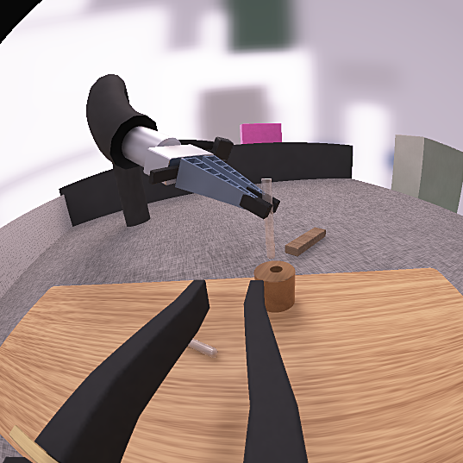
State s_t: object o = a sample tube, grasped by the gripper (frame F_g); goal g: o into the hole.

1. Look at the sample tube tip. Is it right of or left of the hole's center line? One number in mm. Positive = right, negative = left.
-4

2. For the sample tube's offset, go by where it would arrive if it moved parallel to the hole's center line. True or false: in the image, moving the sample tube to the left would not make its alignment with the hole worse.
False

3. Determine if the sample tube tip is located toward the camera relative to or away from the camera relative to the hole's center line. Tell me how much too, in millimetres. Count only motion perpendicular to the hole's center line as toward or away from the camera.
Away, 2 mm

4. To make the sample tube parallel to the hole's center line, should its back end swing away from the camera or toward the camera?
Toward

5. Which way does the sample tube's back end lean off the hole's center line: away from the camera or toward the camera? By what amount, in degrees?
Away, 2.9°

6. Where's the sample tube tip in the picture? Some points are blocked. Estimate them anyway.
(271, 258)

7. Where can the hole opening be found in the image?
(276, 269)

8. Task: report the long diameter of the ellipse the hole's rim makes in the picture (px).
13 px

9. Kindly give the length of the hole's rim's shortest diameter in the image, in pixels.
7 px

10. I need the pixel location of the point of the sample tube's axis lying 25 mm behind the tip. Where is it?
(269, 233)

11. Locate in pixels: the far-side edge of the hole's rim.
(276, 266)

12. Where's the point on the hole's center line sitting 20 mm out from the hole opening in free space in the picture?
(275, 250)

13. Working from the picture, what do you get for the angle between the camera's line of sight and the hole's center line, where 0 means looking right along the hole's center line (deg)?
59.2°

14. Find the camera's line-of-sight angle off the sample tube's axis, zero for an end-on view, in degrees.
65.0°

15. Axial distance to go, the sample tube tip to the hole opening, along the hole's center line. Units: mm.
11 mm

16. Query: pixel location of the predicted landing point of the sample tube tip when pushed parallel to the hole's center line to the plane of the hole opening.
(271, 268)
